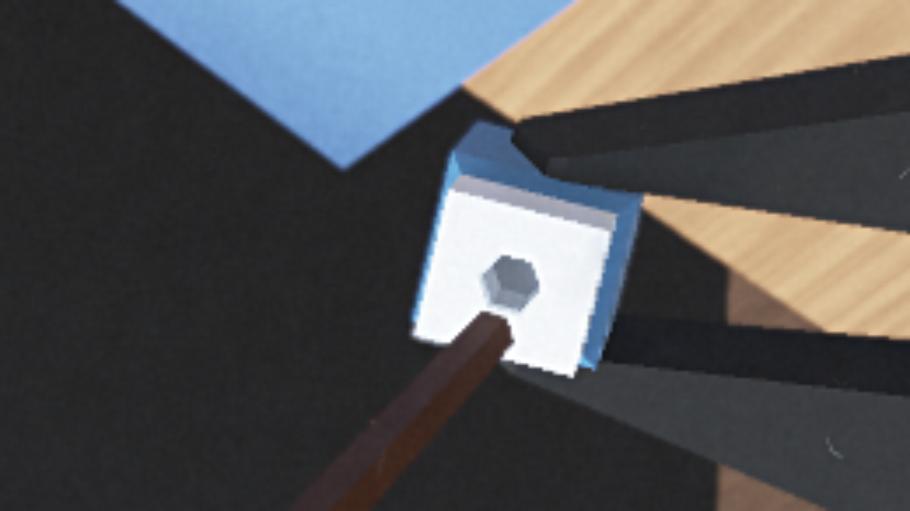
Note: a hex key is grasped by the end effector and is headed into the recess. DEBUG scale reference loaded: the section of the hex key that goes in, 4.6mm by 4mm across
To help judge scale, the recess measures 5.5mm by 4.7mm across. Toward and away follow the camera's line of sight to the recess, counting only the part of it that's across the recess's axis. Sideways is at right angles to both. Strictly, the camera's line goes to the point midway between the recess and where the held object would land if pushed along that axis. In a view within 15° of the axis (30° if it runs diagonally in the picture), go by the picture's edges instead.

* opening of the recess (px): (511, 283)
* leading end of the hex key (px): (490, 333)
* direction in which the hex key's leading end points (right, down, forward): [0.15, -0.21, 0.96]
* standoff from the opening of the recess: 0.010 m
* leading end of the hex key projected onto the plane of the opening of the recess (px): (508, 301)
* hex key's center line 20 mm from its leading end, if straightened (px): (447, 409)
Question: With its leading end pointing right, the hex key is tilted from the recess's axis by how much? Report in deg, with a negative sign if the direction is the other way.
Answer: 5
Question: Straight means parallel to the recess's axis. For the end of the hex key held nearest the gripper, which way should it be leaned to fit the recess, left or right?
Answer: right
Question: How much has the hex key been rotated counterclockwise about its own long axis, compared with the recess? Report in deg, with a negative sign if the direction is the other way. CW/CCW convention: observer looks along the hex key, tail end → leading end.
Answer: 1
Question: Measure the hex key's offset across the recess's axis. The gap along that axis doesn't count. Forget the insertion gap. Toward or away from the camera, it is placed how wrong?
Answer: Too far away from the camera
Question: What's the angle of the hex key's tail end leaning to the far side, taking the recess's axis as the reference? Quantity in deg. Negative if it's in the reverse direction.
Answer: 4
